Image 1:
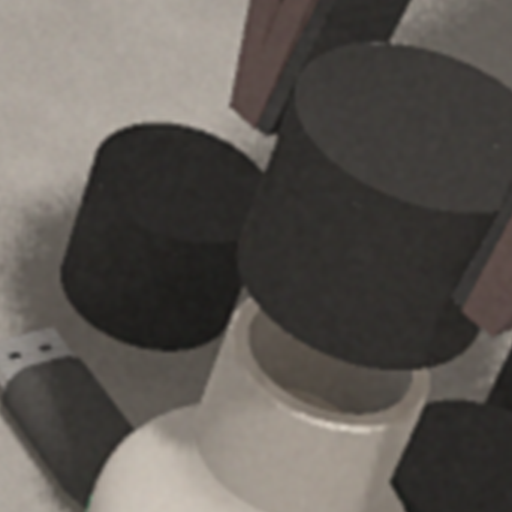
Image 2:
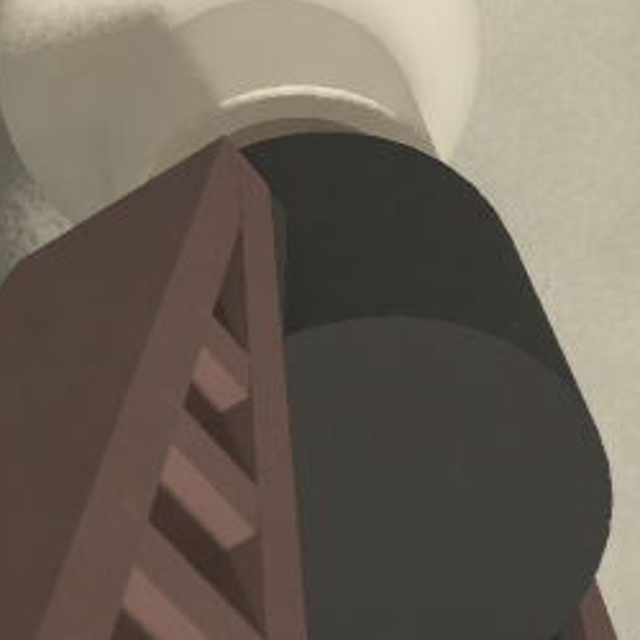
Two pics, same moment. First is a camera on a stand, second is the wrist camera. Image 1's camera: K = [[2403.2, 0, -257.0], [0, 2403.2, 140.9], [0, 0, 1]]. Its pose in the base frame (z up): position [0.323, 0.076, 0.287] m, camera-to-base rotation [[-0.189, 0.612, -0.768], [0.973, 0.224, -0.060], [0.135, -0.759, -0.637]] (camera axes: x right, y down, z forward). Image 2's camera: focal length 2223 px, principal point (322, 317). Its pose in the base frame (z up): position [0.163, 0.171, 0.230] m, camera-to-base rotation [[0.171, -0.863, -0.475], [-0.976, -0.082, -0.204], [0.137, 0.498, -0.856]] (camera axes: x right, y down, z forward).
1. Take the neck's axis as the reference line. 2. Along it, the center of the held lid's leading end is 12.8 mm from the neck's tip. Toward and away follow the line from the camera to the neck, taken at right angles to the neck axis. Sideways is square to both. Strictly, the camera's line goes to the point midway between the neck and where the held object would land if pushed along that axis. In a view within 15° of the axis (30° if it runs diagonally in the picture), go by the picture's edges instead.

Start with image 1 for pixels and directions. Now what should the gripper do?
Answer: It's lined up and straight, so guide it straight on.
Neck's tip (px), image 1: (330, 353)
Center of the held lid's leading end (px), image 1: (358, 282)
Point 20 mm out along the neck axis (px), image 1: (376, 241)
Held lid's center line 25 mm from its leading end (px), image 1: (420, 133)
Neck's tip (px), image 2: (291, 243)
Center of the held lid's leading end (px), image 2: (314, 324)
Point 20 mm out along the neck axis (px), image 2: (326, 375)
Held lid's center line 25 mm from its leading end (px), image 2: (366, 519)
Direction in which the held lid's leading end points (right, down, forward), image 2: [-0.14, -0.50, 0.86]
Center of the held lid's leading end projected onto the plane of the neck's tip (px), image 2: (292, 243)
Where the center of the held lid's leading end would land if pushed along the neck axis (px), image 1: (329, 353)
